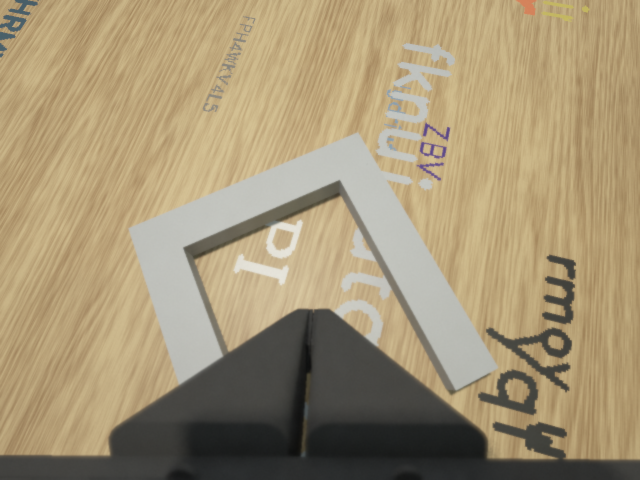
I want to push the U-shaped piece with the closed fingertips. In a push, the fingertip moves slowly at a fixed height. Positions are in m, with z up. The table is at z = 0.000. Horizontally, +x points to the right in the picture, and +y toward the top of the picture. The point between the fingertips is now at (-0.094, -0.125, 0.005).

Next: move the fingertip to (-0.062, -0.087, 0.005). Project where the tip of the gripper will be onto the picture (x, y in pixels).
(395, 223)

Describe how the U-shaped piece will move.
It slides, and turns counterclockwise by about 10° (seen from above).

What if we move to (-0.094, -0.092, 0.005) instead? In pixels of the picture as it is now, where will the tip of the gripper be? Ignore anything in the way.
(314, 236)

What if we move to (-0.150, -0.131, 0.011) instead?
(152, 335)

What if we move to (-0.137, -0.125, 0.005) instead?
(196, 321)

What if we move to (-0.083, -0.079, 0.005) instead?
(341, 204)
